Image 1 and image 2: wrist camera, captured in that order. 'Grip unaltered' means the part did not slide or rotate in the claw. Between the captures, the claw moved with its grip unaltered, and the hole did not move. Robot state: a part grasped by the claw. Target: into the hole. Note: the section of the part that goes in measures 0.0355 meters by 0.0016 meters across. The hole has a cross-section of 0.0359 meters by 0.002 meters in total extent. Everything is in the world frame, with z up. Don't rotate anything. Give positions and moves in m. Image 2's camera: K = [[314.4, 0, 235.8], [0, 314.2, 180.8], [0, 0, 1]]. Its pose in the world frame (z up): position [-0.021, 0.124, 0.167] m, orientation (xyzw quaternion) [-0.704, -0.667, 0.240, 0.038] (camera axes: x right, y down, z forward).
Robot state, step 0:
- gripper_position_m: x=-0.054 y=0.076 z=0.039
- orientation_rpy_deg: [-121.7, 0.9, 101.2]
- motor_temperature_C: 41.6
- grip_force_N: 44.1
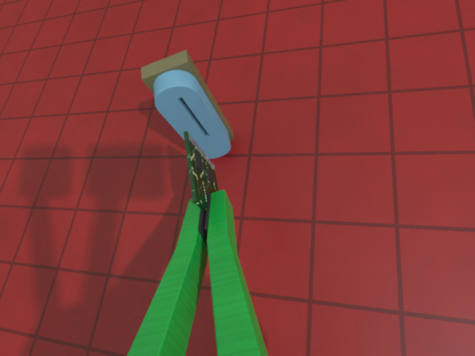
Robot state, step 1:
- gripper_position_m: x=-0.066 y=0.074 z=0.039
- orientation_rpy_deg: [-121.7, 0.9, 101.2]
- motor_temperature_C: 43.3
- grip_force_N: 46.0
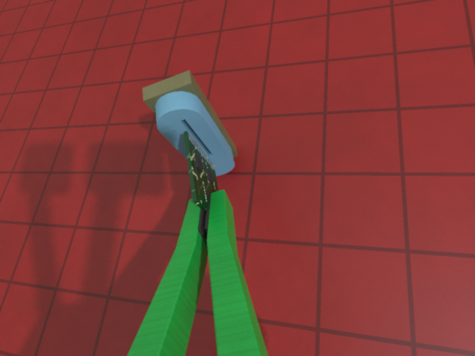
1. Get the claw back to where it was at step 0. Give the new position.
x=-0.054 y=0.076 z=0.039
